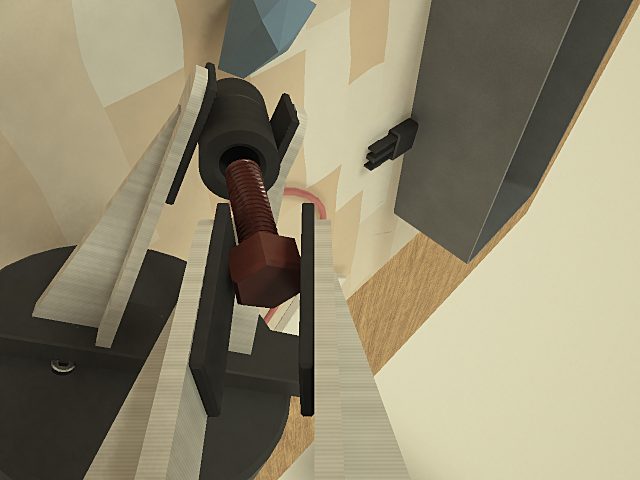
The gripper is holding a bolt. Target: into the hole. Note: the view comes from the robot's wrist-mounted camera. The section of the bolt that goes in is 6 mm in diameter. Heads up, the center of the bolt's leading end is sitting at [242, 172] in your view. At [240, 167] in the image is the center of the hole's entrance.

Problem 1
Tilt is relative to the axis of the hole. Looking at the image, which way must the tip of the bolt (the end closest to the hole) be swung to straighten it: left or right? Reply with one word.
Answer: right

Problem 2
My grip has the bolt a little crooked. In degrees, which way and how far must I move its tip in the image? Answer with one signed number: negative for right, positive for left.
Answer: -3.3°

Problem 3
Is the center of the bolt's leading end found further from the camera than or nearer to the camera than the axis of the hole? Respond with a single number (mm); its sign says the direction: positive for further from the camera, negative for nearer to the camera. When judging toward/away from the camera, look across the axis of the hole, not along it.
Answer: -1.3

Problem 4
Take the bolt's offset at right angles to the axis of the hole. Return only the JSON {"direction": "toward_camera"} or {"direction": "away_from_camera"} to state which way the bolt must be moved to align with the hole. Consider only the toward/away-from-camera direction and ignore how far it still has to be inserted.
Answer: {"direction": "away_from_camera"}

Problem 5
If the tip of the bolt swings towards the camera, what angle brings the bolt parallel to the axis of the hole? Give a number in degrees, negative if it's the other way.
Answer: -8.6

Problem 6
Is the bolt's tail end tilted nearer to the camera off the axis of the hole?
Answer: no

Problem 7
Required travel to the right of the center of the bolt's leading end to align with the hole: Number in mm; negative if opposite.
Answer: -0.3

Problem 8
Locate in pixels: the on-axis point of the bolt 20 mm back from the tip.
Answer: [264, 262]

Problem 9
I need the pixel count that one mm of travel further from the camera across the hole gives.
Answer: 5.1

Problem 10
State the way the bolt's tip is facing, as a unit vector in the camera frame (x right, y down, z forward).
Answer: [-0.25, -0.71, 0.66]

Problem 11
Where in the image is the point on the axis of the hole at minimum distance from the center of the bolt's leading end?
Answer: [241, 179]
